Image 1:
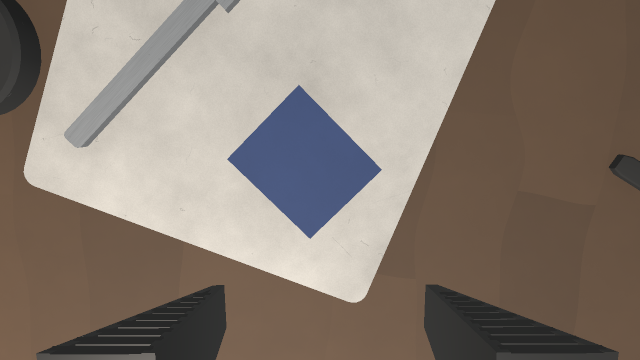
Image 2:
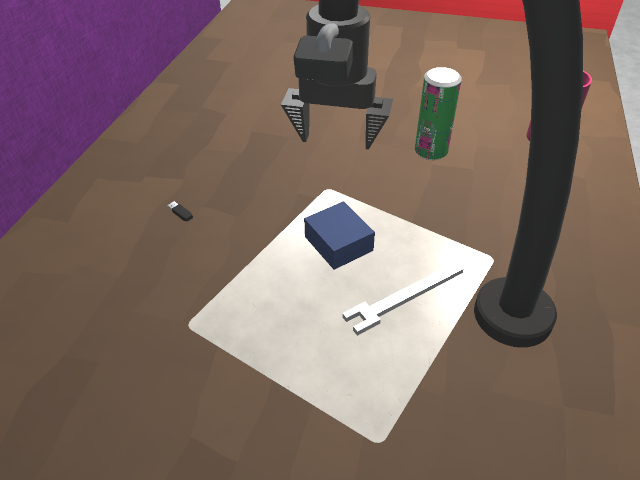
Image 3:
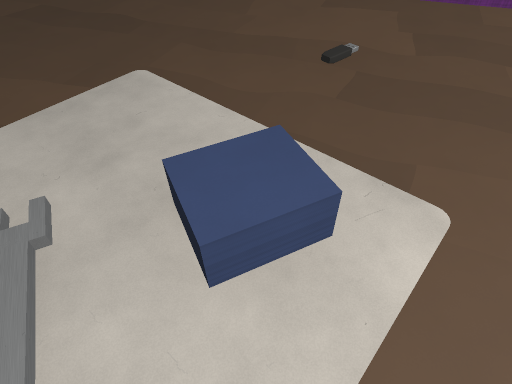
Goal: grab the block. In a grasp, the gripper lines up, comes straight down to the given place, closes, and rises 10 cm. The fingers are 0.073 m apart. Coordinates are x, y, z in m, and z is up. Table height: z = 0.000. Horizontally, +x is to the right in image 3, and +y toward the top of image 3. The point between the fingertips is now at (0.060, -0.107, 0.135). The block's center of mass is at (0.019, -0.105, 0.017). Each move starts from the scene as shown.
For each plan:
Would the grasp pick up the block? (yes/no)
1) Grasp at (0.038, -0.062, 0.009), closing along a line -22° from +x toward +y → no
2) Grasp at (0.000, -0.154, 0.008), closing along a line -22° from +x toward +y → no
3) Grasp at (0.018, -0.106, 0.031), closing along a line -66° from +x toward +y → yes
